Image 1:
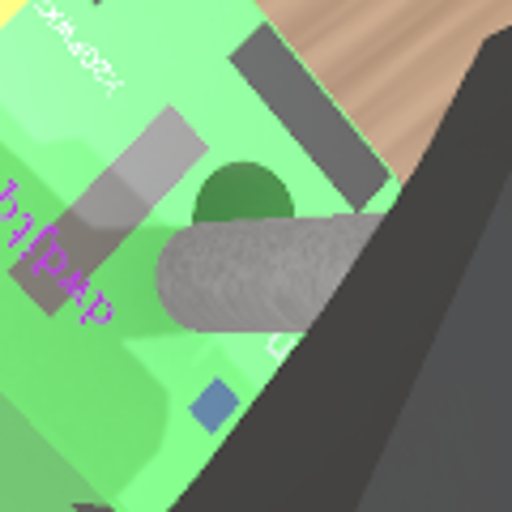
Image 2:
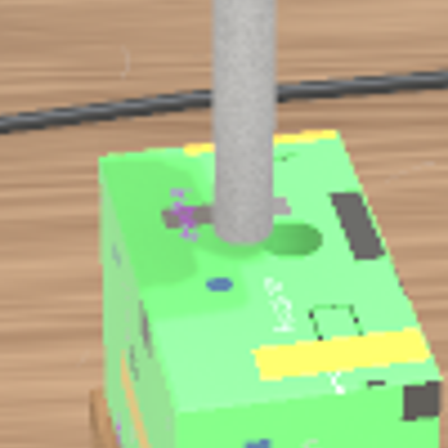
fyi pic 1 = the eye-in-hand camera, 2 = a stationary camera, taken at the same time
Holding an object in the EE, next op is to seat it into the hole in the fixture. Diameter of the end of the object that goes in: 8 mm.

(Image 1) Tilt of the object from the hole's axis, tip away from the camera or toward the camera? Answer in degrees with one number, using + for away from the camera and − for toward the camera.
0.0
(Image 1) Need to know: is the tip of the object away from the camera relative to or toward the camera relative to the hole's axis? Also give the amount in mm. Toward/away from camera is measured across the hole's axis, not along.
toward, 5.1 mm
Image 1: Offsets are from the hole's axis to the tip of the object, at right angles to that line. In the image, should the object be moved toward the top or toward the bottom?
Top
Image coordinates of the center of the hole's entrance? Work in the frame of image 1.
(244, 218)
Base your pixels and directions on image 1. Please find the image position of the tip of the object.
(205, 277)
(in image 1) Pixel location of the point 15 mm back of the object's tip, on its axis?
(320, 273)
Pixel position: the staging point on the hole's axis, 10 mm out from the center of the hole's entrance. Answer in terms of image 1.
(319, 213)
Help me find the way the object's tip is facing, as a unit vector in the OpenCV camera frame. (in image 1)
[-0.72, 0.03, 0.69]
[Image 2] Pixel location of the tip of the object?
(243, 227)
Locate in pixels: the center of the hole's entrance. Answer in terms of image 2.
(291, 239)
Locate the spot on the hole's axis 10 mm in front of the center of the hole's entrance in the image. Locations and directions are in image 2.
(292, 179)
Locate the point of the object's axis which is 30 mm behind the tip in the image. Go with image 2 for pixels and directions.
(244, 39)
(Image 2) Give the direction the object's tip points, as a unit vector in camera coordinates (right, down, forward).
[0.01, 0.80, 0.60]
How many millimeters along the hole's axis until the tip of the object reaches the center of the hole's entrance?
2.7 mm
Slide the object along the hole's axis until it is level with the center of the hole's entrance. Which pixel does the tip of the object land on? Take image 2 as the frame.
(243, 243)
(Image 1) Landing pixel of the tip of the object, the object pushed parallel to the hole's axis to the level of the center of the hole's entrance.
(186, 278)
